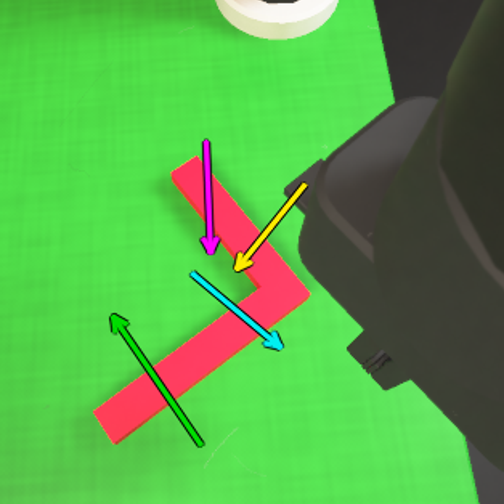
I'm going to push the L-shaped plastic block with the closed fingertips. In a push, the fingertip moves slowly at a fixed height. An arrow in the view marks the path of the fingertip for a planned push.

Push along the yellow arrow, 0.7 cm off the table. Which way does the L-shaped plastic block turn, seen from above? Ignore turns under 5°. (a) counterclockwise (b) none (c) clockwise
b
